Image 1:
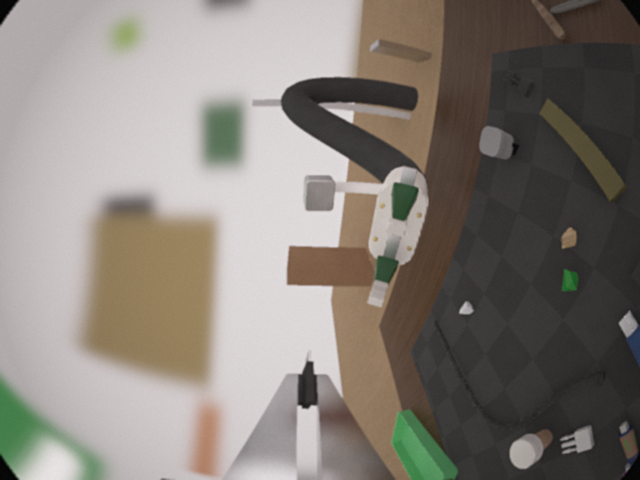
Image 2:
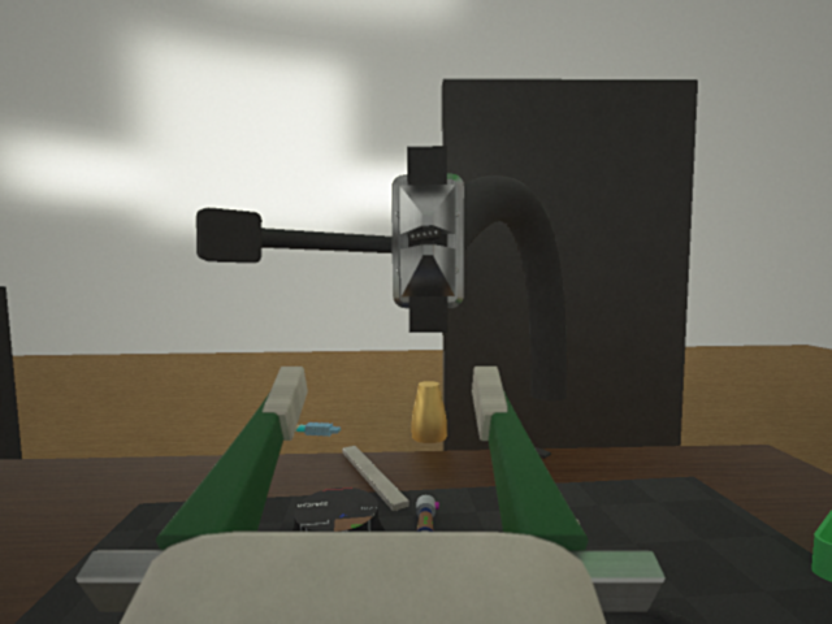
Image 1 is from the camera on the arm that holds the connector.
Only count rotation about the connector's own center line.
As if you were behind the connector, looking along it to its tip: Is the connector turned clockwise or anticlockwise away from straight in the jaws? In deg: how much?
8.4° clockwise

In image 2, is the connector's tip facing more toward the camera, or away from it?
Toward
